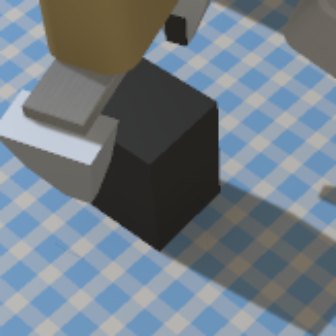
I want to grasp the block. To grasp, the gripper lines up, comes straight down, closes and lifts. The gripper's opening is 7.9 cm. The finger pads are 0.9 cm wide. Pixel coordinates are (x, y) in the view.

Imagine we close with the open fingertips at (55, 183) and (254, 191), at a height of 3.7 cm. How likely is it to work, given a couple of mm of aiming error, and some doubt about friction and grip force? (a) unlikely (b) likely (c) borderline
a
